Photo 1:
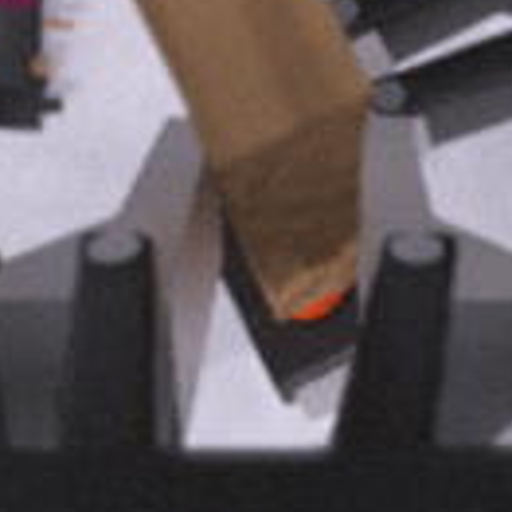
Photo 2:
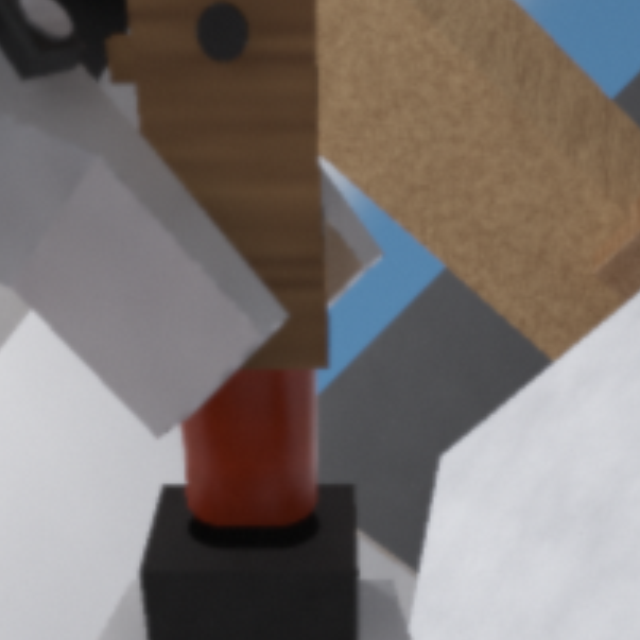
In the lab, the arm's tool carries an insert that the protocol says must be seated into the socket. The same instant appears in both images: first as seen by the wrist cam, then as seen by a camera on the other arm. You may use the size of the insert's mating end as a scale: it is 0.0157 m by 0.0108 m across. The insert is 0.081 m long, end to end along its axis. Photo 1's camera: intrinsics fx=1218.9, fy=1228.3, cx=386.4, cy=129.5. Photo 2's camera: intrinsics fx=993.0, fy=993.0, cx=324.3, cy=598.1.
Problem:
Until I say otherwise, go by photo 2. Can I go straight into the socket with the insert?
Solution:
Yes. It's lined up and straight, so slide it straight in.
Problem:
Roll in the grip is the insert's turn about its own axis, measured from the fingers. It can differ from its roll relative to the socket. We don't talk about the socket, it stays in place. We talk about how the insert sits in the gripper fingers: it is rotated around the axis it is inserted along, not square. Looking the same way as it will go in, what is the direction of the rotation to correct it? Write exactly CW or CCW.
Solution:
CW
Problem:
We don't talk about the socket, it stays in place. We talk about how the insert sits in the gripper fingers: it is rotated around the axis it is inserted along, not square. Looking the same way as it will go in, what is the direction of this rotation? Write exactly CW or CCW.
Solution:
CCW
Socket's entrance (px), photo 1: (300, 264)
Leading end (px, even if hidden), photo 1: (297, 261)
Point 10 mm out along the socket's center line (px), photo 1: (296, 248)
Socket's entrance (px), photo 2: (253, 524)
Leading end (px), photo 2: (252, 503)
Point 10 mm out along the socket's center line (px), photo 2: (250, 451)
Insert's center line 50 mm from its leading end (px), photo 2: (228, 29)
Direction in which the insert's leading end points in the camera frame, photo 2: [0.00, 0.81, 0.58]
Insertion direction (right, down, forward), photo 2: [0.00, 0.81, 0.58]
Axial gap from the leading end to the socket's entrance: 2.8 mm
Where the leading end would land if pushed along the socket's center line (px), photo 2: (253, 523)
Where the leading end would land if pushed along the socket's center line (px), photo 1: (298, 265)
